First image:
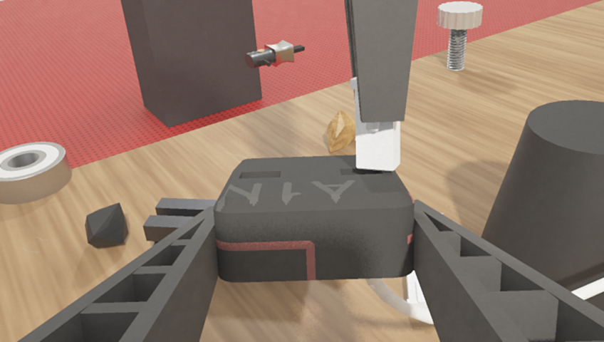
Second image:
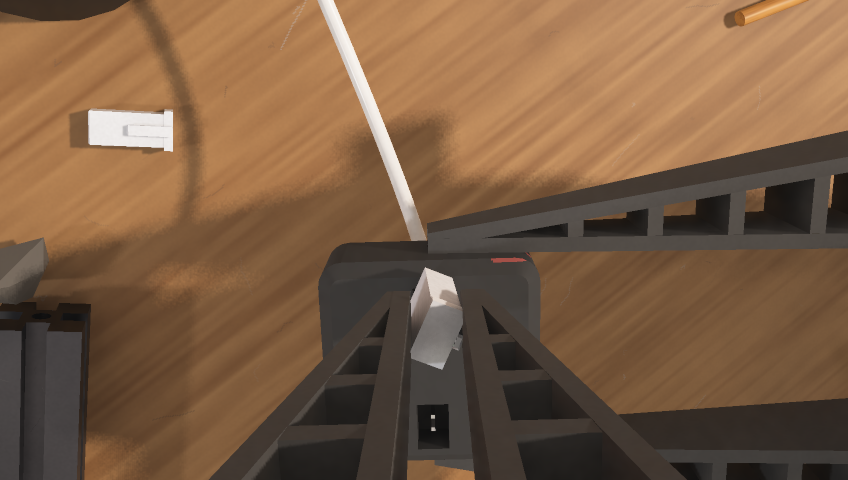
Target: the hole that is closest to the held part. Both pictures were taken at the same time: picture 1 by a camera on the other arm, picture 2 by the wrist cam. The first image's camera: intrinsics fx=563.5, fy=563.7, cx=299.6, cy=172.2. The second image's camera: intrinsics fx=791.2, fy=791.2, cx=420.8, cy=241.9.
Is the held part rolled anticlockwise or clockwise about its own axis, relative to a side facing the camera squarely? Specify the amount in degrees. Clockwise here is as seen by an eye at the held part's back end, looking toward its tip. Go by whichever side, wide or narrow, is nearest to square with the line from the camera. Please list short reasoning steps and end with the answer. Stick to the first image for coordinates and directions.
Across its tip, its midline runs from [360, 165] to [396, 168]
Square to the camera, that would run from [359, 167] to [397, 166]
So it's rolled about 18° clockwise
Answer: clockwise, 18 degrees
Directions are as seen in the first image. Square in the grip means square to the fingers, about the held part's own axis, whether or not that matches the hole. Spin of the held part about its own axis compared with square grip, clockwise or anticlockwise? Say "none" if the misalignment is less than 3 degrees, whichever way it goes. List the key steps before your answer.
Across its tip, its midline runs from [360, 165] to [396, 168]
Square in the fingers, that would run from [359, 167] to [397, 165]
So it's rolled about 25° clockwise
Answer: clockwise
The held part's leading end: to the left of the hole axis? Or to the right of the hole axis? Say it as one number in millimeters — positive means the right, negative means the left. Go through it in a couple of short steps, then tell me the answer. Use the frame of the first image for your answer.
Tip at [378, 166], hole at [360, 171]
Gap along the axis ≈ 0.8 mm
Pushed straight in, it lands at [378, 170]
Its miss has a component of 17.6 px to the right
Scale that way ≈ 4.73 px/mm
Offset = 17.6 / 4.73 = 3.7 mm
Answer: 3.7
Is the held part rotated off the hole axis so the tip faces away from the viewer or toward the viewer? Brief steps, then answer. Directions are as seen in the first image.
Tip at [378, 166]
10 mm back along its center line: [377, 120]
If it were straight, that would be at [378, 120]
The difference has a component of 0.5 px toward the viewer
At about 0.74 px/mm, that's 0.5 / 0.74 = 0.7 mm
Its back end leans asin(0.7 / 10) = 4° that way, so its tip points away from the viewer
Answer: away
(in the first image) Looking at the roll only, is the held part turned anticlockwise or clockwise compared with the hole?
clockwise
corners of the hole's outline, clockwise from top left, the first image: [339, 168], [379, 167], [382, 173], [341, 175]
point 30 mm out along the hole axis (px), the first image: [359, 26]
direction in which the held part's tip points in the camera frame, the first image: [0.06, 0.95, 0.30]
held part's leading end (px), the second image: [429, 293]
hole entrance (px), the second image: [429, 312]
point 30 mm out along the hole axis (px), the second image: [430, 387]
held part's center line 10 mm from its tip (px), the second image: [433, 313]
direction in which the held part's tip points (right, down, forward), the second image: [-0.05, -0.26, 0.96]
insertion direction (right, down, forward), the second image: [0.01, -0.25, 0.97]
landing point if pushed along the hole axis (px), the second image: [429, 291]
